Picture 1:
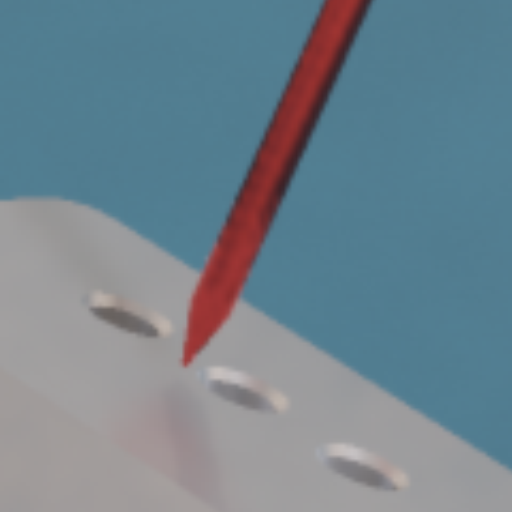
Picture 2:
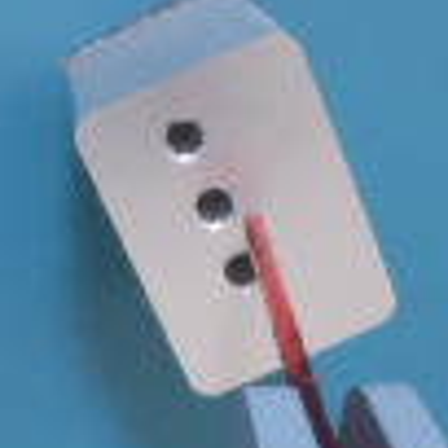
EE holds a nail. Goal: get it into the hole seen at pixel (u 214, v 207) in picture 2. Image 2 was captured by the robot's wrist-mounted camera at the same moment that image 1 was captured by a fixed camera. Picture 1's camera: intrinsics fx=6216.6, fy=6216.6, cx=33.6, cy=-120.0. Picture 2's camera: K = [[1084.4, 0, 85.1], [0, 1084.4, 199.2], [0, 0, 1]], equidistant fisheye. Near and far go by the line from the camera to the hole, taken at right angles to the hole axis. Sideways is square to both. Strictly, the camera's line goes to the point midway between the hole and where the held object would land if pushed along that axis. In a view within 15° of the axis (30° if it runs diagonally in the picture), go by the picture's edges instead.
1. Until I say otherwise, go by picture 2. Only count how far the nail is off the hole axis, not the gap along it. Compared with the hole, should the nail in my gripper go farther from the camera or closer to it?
It should go closer to the camera.
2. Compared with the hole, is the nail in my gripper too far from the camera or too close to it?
It's too far from the camera.
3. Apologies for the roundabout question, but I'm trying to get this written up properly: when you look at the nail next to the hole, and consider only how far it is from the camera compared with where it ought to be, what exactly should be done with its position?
Move it closer to the camera
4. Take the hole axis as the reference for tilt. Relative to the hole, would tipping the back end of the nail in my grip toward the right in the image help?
Yes
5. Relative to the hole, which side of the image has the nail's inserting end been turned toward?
Right
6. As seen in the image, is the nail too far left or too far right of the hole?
Too far right
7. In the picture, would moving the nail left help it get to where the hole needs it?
Yes
